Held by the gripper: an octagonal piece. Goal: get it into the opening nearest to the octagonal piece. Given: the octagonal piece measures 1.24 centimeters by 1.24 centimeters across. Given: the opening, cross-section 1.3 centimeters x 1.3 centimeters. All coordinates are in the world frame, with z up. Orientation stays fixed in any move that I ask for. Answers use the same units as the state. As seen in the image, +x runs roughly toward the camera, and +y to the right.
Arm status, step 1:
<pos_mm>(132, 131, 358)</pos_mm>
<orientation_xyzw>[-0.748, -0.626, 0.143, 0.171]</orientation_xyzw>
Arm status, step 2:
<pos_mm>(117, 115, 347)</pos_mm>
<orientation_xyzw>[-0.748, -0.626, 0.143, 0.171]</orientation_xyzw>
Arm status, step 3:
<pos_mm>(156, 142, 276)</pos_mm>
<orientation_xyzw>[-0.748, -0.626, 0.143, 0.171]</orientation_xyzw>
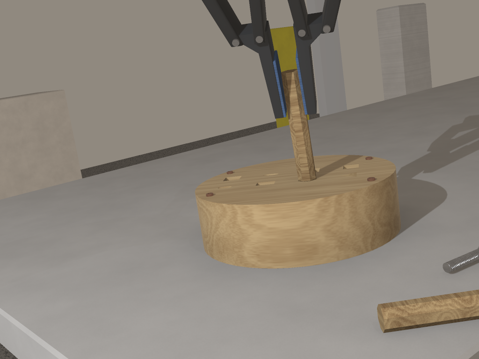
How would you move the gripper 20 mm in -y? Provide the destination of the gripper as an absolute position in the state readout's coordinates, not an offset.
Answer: (156, 122, 276)
